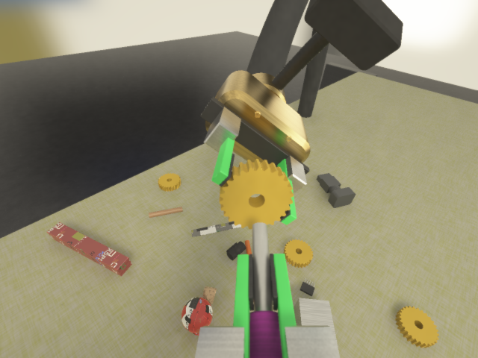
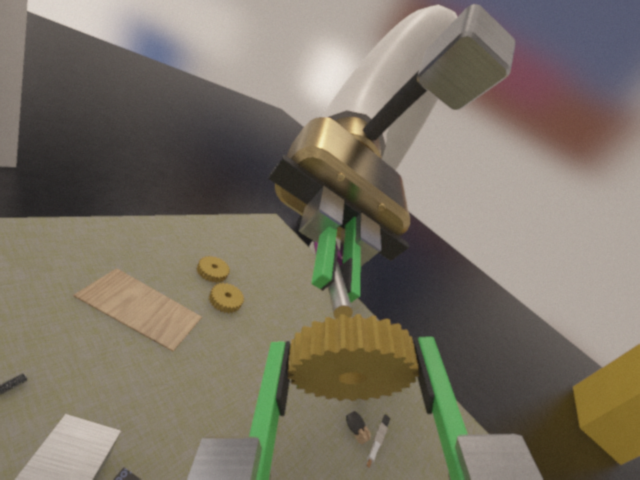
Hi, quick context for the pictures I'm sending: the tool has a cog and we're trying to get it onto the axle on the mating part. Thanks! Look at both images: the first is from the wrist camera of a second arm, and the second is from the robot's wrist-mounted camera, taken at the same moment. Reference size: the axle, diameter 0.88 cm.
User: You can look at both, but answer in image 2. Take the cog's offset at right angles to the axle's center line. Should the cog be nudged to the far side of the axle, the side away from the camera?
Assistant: No
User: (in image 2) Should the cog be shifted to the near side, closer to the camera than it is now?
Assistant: Yes
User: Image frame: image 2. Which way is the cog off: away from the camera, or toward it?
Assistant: away
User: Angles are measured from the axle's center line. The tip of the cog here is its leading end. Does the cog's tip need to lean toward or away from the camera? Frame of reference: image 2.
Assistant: It needs to lean away from the camera.
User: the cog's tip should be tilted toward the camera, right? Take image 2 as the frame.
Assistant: no
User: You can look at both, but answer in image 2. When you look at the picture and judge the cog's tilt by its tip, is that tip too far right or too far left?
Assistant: The tip is too far right.
